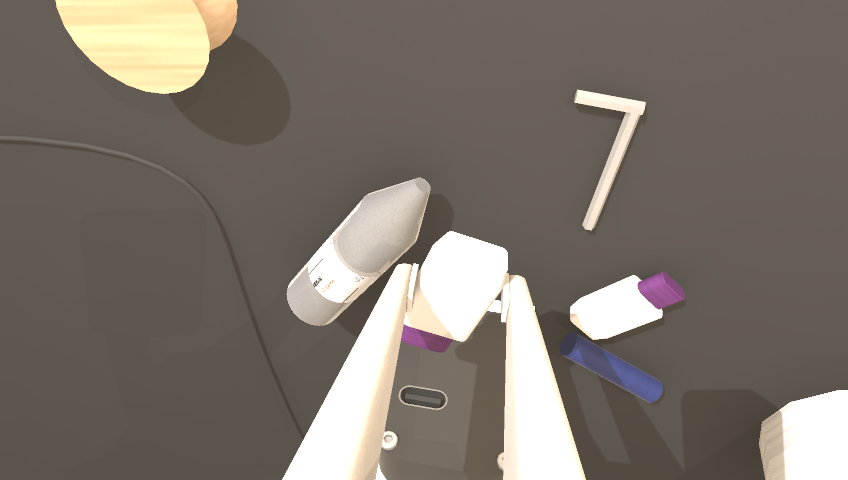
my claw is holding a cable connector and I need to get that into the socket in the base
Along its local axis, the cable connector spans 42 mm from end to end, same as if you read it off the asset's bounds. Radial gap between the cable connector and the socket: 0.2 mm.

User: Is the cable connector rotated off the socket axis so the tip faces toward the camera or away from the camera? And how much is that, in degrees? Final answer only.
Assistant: Away, 3 degrees

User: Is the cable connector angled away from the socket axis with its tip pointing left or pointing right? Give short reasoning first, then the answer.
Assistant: Tip at [423, 339]
30 mm back along its center line: [459, 280]
If it were straight, that would be at [423, 272]
The difference has a component of 35.6 px right
At about 3.83 px/mm, that's 35.6 / 3.83 = 9.3 mm
Its tail end leans asin(9.3 / 30) = 18° that way, so its tip points left
Final answer: Left

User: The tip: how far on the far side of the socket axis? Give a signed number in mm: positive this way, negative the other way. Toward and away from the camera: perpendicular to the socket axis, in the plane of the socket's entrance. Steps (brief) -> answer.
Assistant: Tip at [423, 339], socket at [423, 397]
Gap along the axis ≈ 40.6 mm
Pushed straight in, it lands at [422, 409]
Its miss has a component of 11.8 px toward the camera
Scale that way ≈ 2.62 px/mm
Offset = 11.8 / 2.62 = 4.5 mm
Final answer: -4.5

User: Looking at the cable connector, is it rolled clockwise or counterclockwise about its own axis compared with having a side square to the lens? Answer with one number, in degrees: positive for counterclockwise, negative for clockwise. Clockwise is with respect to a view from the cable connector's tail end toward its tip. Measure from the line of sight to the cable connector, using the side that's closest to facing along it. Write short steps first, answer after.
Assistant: Across its tip, its midline runs from [398, 332] to [447, 346]
Square to the camera, that would run from [400, 325] to [445, 353]
So it's rolled about 19° counterclockwise
Final answer: 19

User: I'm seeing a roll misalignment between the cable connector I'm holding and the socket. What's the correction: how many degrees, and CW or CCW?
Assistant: 4° CW

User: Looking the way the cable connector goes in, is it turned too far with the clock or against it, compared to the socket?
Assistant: Against it

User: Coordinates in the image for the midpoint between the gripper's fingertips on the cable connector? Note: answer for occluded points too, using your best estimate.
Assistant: [460, 275]

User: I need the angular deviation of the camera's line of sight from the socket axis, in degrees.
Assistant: 30 degrees

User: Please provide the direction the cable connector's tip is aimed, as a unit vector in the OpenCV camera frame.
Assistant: [-0.31, 0.62, 0.72]
